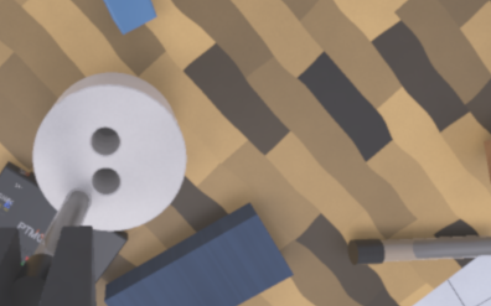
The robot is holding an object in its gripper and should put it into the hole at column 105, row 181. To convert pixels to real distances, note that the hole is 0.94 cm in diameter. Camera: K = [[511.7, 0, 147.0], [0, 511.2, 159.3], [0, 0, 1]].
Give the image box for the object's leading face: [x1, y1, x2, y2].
[68, 188, 90, 209]

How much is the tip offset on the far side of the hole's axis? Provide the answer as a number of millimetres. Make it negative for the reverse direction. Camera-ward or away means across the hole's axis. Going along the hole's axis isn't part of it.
7.5

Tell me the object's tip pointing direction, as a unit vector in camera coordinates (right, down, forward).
[0.05, -0.29, 0.95]

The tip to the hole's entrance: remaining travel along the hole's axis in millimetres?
0.5 mm

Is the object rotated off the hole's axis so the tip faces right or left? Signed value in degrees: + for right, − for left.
5

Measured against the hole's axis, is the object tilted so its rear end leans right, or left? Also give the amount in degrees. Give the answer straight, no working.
Left, 5 degrees

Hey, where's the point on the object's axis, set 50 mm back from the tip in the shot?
(41,276)

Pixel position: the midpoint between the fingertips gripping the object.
(43,268)

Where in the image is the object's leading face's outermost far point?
(77,209)

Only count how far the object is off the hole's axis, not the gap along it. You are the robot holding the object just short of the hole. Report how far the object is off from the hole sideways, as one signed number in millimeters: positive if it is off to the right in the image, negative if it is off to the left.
-7.4 mm

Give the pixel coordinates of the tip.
(79,199)

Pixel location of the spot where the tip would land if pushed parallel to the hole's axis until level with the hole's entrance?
(79,198)
